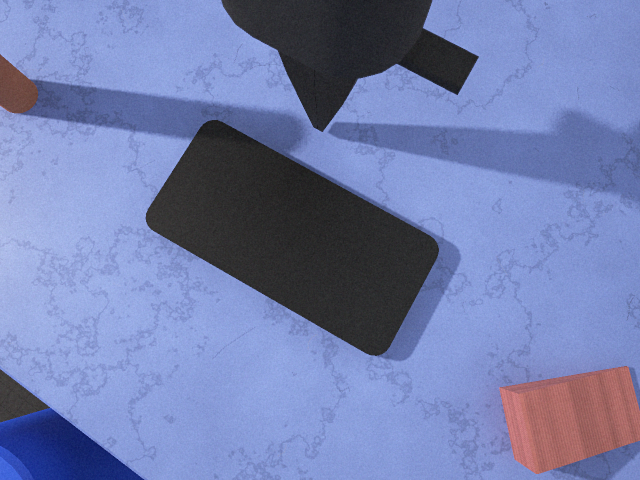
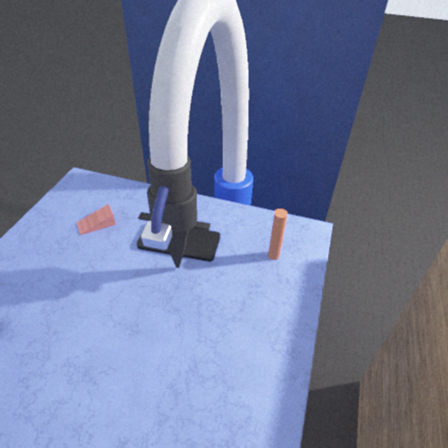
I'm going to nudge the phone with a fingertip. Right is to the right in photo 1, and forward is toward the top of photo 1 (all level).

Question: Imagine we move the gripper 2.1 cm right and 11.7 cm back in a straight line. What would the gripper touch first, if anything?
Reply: The phone
